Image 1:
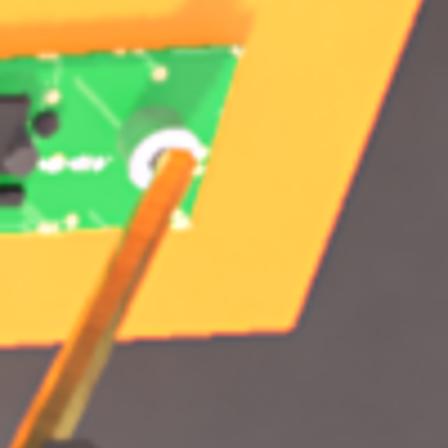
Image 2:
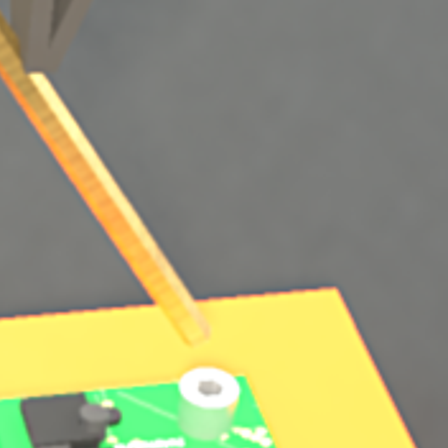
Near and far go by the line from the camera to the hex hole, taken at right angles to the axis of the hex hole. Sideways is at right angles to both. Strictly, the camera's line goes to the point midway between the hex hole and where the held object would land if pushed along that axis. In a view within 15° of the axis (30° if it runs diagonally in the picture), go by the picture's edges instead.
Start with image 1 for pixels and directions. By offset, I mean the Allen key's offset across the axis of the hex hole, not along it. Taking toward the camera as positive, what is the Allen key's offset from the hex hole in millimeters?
4 mm
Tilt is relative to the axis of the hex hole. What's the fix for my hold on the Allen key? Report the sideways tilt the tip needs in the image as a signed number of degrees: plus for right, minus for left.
-26°
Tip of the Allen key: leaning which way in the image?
Right
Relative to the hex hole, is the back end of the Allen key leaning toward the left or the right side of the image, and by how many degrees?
Toward the left side, 26 degrees
